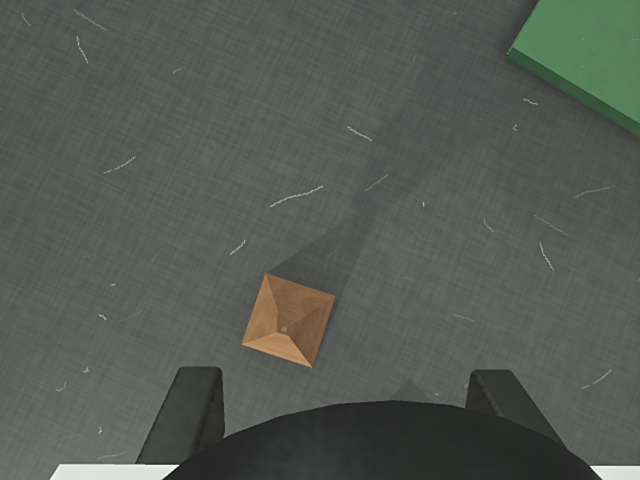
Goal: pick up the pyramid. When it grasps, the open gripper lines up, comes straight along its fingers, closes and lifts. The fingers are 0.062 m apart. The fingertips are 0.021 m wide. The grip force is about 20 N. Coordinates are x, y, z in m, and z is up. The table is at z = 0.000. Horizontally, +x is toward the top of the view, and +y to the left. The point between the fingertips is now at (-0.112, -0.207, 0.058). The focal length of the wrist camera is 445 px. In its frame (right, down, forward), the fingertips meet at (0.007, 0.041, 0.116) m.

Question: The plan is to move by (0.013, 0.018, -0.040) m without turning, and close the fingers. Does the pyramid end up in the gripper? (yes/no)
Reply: yes

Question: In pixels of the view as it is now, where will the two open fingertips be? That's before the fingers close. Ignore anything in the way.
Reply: (193, 330) and (369, 332)

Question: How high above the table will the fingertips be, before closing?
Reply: 0.018 m
